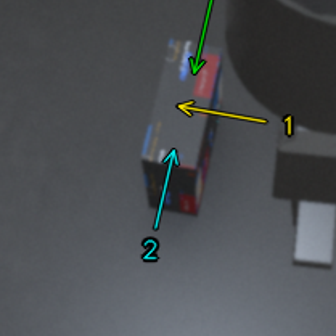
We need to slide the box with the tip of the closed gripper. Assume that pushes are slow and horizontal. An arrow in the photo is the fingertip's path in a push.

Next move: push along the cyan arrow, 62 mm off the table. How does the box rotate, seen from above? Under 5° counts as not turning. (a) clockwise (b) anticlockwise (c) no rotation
c
